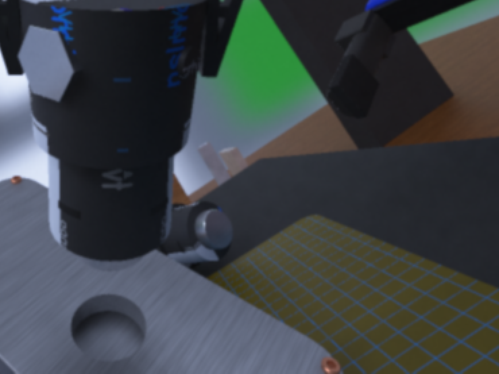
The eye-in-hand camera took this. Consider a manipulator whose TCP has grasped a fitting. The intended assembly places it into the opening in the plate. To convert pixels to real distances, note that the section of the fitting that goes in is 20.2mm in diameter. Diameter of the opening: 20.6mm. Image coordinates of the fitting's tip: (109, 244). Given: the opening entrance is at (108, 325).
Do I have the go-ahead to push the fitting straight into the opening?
Not yet. Tilt the fitting's rear end 3° closer to the camera, pivoting on its tip. Move the fitting 3.3 mm closer to the camera. Then push it straight in.
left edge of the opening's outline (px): (70, 324)
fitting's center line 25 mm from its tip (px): (110, 158)
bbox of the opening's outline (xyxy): [71, 294, 146, 361]
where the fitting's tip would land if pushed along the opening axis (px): (109, 314)
